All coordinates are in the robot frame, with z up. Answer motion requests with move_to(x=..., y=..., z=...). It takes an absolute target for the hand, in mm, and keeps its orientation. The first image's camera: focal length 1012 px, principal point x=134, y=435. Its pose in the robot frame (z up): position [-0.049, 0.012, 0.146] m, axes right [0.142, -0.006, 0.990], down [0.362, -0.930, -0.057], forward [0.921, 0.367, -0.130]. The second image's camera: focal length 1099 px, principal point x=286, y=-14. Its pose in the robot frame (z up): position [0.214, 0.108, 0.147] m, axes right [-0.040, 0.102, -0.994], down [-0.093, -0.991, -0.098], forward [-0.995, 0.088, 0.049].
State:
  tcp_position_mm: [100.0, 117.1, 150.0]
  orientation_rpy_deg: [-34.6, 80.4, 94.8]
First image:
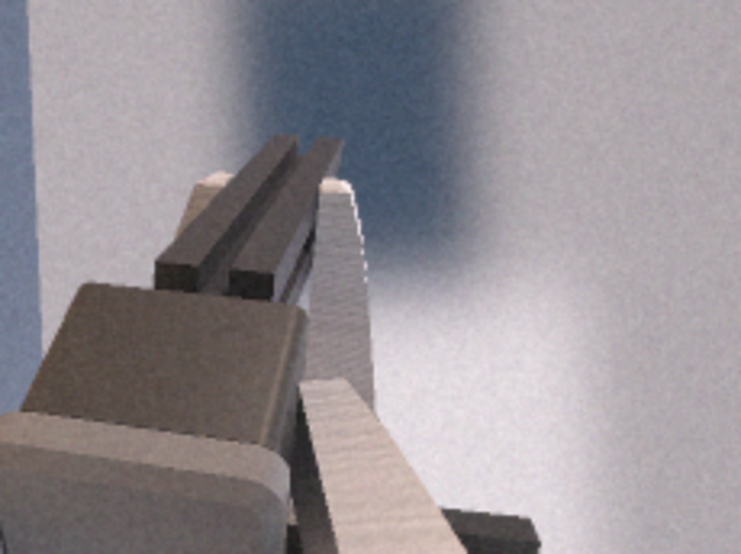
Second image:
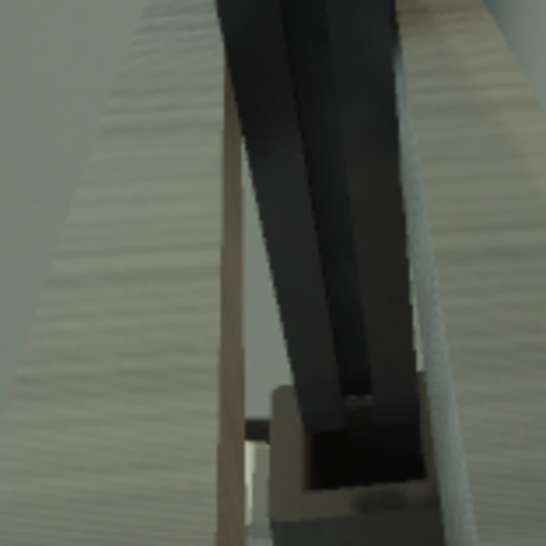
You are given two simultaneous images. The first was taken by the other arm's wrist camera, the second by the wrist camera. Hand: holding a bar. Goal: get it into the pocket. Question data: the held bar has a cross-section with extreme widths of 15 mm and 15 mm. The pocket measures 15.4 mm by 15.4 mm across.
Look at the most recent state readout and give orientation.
[-34.6, 80.4, 94.8]
